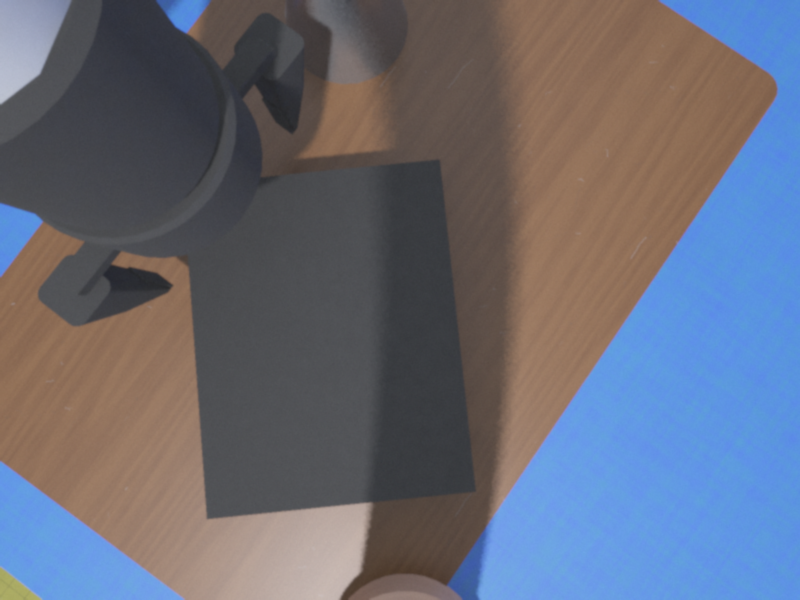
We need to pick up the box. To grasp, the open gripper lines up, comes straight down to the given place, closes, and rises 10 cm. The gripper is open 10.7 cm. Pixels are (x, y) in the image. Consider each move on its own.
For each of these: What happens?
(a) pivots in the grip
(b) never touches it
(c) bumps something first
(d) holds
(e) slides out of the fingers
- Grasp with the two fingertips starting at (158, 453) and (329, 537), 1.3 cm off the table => e
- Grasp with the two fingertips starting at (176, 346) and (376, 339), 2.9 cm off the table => b
